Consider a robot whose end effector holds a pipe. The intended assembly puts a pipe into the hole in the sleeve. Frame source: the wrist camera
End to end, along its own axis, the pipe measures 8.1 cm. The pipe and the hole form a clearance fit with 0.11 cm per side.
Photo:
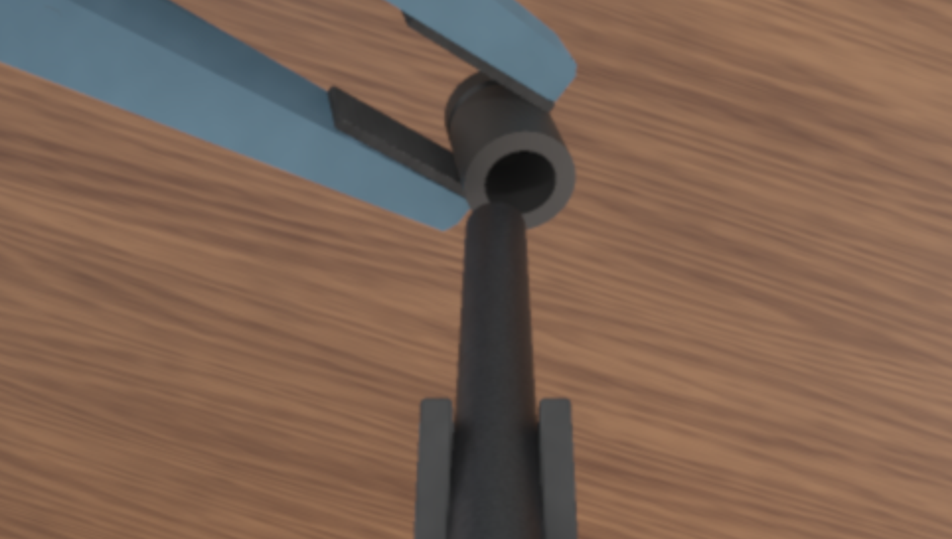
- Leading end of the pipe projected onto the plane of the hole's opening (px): (486, 200)
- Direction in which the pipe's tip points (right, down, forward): [0.00, -0.50, 0.86]
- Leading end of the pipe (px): (495, 229)
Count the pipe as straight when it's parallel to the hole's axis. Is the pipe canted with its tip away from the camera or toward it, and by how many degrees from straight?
Tip away from the camera, 8°
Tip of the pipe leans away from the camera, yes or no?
Yes
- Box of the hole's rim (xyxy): [484, 150, 556, 214]
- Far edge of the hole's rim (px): (530, 211)
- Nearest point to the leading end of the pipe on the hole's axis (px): (531, 210)
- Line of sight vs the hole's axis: 32°
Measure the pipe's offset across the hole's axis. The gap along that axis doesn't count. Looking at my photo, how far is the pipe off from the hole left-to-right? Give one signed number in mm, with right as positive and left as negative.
-5 mm
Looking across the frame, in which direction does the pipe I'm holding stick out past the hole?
To the left.
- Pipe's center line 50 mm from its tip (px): (495, 473)
